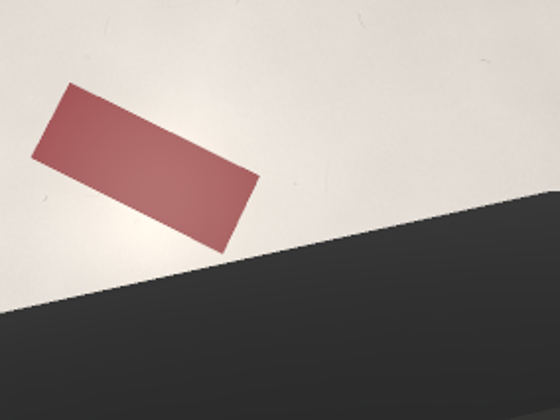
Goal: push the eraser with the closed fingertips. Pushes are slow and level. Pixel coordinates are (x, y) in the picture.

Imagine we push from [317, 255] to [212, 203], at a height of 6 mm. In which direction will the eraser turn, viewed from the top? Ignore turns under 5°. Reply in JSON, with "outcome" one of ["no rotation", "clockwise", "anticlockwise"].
{"outcome": "no rotation"}
